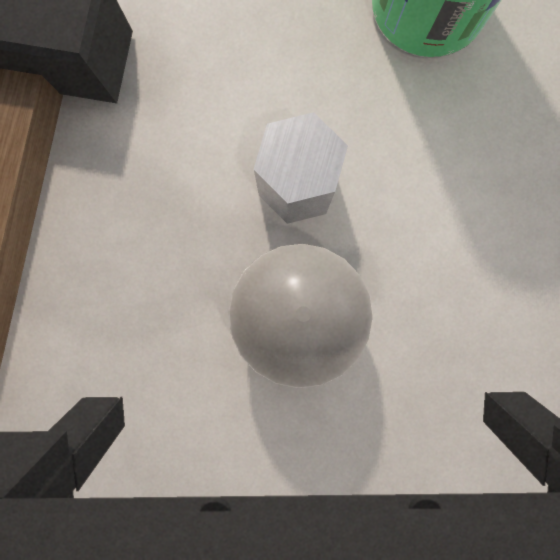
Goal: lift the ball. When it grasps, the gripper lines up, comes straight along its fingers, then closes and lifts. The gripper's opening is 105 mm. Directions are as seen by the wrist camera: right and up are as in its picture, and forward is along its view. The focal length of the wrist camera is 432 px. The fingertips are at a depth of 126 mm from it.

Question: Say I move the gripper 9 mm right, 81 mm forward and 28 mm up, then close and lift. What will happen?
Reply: It's held firmly, and lifts cleanly.
